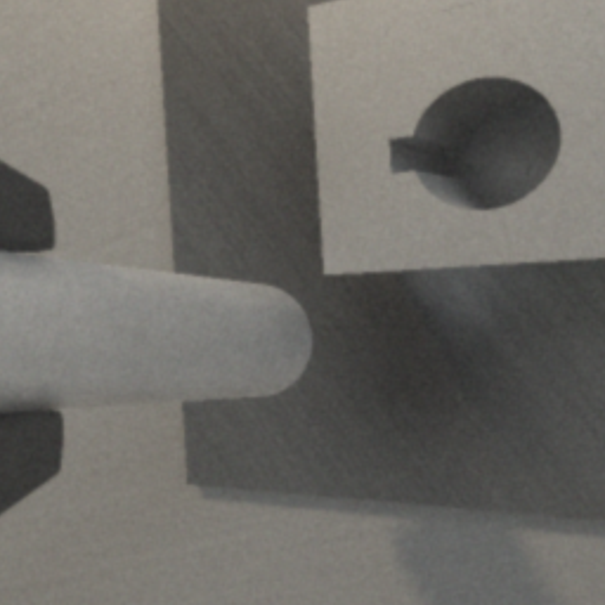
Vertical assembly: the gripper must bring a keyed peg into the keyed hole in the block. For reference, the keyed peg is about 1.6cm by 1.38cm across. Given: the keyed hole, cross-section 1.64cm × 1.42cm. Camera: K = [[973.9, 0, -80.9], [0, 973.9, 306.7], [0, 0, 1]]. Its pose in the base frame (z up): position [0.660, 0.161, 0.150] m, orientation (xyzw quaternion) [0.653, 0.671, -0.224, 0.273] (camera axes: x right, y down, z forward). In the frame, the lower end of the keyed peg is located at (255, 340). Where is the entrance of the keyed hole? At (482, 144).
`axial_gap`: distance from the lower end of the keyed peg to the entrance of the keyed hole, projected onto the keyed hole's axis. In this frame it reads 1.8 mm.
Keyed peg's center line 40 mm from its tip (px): (68, 334)
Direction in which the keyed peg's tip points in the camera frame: [0.69, 0.04, 0.72]
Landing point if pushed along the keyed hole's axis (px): (261, 339)
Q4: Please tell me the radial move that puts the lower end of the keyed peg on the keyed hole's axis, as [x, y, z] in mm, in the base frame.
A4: [-22.7, 23.5, 0.0]
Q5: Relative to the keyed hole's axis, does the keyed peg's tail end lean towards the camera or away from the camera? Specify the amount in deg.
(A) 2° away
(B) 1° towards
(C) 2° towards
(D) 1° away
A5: A
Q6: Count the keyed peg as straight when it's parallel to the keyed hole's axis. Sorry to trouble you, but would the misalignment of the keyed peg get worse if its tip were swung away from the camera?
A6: No
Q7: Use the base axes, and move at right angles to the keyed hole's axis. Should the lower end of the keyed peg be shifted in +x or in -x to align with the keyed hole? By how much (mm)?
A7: -x, 23 mm
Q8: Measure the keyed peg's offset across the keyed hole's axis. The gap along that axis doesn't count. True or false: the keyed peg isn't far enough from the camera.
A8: False
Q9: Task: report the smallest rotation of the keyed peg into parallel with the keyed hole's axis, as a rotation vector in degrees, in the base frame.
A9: [-3, 5, 0]
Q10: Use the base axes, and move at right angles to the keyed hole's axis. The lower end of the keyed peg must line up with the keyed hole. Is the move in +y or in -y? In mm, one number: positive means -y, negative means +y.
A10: -24
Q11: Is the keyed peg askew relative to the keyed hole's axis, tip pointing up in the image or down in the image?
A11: Down
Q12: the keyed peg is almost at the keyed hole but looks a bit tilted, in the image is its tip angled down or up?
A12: its tip is angled down.
